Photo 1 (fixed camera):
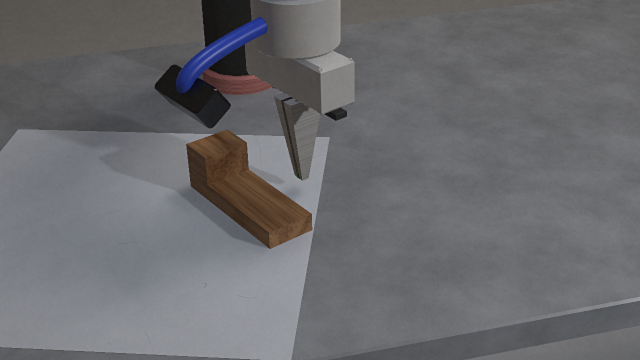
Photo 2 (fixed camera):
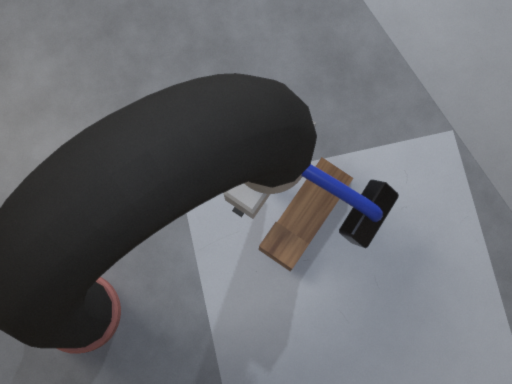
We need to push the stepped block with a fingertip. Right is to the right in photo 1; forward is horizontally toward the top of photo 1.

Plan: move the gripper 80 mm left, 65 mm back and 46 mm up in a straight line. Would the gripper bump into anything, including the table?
No.
